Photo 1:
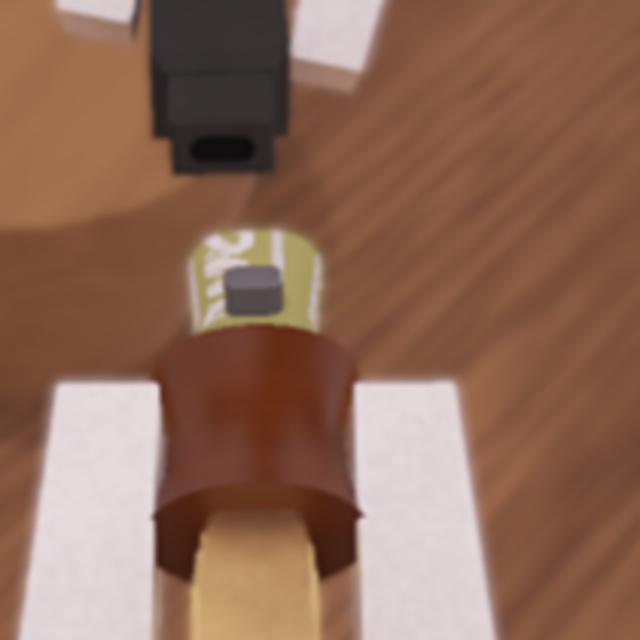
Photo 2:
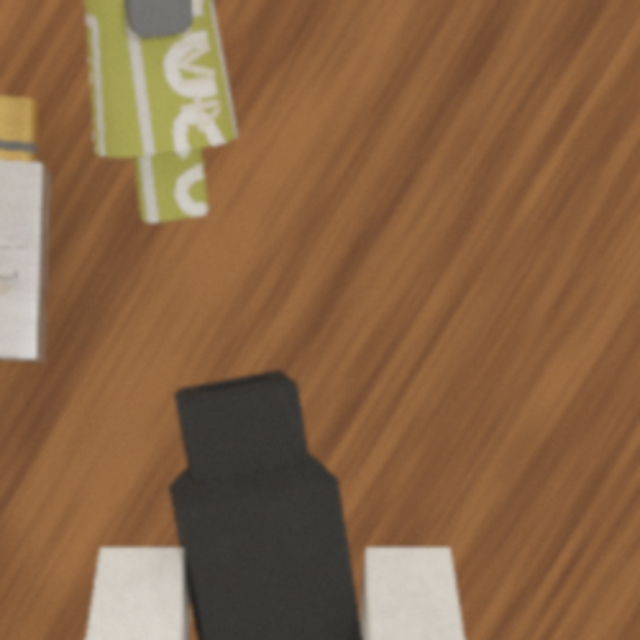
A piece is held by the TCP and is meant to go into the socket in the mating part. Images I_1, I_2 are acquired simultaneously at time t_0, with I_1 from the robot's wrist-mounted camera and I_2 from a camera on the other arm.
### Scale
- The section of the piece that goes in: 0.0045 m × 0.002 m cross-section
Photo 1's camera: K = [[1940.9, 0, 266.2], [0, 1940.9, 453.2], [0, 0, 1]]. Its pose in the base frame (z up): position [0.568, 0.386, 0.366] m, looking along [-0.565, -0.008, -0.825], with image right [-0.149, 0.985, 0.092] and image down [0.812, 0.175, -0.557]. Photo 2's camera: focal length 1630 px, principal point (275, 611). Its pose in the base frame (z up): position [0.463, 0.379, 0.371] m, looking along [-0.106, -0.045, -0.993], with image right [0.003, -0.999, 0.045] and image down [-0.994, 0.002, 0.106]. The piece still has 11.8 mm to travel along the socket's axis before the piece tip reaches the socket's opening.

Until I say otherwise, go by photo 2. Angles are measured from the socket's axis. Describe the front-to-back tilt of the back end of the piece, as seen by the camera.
Leaning toward the camera

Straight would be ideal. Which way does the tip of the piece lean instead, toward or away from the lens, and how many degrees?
Away from the lens, 10°

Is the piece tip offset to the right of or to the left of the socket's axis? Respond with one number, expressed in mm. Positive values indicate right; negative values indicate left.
-1.9

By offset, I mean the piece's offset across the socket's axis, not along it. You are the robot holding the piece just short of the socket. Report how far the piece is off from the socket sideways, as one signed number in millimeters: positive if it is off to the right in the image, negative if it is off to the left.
-1.9 mm

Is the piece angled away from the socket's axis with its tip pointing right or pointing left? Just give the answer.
left

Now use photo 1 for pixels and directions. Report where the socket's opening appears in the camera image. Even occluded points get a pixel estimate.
(222, 149)

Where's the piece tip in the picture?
(255, 242)

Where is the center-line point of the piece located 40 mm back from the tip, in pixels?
(256, 610)

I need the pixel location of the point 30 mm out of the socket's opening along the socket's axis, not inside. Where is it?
(234, 431)

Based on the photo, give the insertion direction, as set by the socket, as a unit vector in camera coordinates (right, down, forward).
[-0.04, -0.72, 0.69]

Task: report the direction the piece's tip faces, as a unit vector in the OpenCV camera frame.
[-0.01, -0.59, 0.81]

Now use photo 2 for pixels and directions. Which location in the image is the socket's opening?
(233, 383)

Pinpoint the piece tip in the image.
(175, 216)

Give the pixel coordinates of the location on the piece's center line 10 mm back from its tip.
(155, 60)

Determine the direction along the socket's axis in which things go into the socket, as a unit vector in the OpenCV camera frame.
[0.16, 0.94, 0.29]

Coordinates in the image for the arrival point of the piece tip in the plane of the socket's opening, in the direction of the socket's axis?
(206, 389)

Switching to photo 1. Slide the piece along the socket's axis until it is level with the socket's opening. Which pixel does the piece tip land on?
(249, 142)

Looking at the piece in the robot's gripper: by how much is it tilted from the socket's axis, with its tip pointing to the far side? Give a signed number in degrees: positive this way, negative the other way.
10

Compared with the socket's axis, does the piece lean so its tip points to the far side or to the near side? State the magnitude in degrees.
far side, 10°
